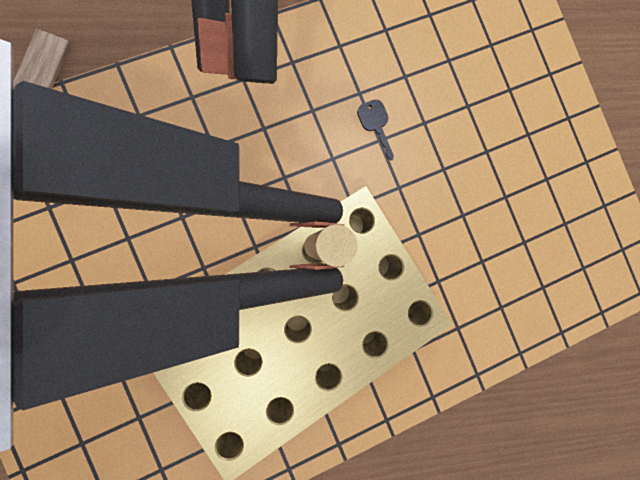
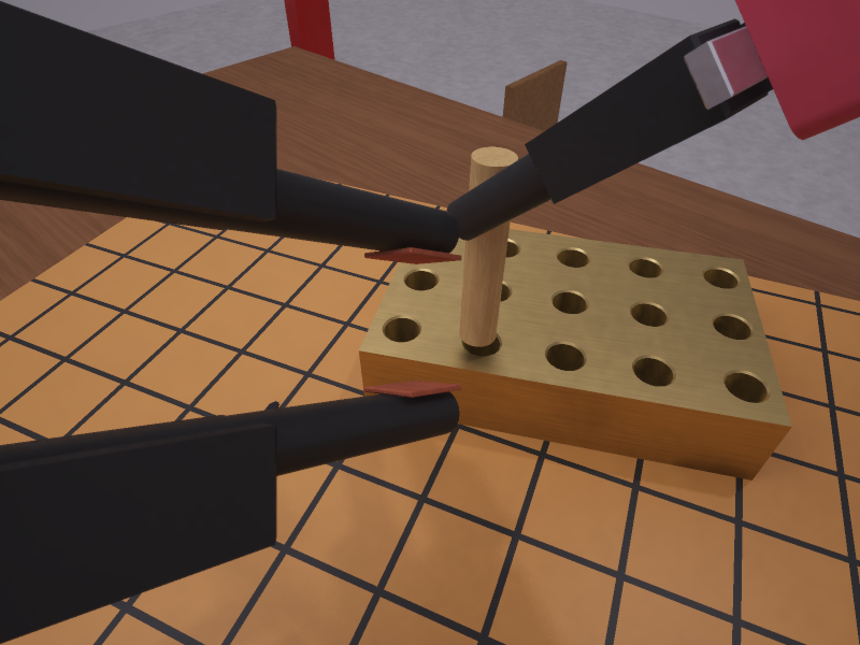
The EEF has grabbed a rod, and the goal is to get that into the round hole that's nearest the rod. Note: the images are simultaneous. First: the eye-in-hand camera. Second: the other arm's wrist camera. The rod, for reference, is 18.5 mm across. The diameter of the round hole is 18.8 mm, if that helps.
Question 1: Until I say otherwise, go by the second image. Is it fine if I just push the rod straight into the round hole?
No. Tilt the rod's back end 2 deg nearer to the camera, pivoting on its leading end. Shift the rod 2.4 mm to the right and 2.3 mm further from the camera. Then guide it straight in.
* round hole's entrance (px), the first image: (315, 250)
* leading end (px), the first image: (316, 245)
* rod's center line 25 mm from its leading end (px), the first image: (320, 245)
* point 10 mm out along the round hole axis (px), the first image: (316, 250)
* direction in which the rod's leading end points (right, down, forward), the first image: [-0.13, 0.00, 0.99]
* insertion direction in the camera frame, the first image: [-0.11, 0.04, 0.99]
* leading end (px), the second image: (477, 334)
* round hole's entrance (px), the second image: (481, 341)
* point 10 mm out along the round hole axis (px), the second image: (483, 327)
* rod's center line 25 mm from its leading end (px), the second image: (481, 295)
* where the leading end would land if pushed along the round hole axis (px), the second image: (476, 344)
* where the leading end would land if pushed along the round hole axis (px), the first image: (316, 245)
